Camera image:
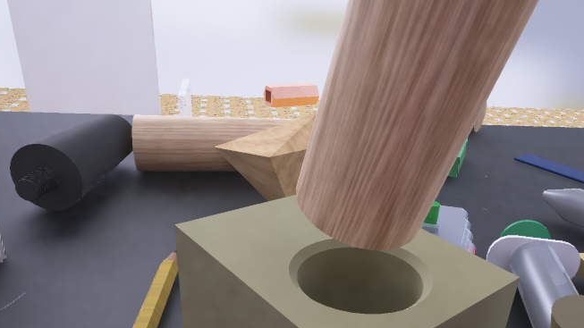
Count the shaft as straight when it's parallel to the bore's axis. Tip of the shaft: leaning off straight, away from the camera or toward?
Away
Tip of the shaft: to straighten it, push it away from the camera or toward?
Toward
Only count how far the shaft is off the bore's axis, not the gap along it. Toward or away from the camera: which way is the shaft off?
Away from the camera
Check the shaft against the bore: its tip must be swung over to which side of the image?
Right
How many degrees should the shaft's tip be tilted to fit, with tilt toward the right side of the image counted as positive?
13°
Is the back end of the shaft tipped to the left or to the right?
right
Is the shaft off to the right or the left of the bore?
It's off to the left.
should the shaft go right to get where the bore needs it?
yes
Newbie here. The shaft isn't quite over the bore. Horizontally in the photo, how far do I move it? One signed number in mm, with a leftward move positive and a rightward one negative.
-2 mm
